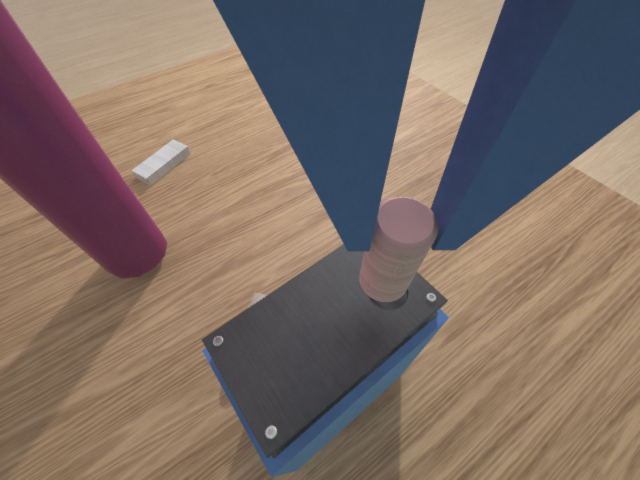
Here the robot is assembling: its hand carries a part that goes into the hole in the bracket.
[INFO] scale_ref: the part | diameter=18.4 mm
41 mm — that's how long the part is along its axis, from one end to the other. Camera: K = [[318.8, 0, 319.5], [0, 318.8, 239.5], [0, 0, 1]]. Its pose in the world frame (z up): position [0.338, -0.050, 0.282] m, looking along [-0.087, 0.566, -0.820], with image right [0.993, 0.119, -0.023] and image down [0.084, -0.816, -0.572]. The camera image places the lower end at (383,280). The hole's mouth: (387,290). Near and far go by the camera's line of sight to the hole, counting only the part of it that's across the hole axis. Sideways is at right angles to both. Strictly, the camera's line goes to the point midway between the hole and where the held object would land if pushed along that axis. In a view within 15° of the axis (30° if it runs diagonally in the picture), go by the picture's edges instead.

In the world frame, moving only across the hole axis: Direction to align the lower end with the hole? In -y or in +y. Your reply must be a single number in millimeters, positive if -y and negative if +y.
-8
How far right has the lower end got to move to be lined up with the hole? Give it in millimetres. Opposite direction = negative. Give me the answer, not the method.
3
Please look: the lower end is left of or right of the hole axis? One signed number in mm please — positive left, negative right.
3
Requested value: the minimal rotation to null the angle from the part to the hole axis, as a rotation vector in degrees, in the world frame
[-4, -1, 0]
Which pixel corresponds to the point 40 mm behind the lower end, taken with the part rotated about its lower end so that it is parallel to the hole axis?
(402,213)
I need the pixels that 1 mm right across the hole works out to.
2.2
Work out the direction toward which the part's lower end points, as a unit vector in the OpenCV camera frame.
[0.02, 0.51, 0.86]
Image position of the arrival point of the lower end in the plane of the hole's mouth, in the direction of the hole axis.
(375,306)
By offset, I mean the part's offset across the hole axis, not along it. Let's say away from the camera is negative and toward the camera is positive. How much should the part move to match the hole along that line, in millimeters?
-9 mm
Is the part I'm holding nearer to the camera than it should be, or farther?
It's nearer than it should be.
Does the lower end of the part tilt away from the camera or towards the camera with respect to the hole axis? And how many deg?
Away, 4°
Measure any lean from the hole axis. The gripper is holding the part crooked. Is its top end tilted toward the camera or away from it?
toward
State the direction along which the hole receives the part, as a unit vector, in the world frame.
[0.00, 0.00, -1.00]
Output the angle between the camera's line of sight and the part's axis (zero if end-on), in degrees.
25°
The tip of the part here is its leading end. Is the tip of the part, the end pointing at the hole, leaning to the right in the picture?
No
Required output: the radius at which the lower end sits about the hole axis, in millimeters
10 mm
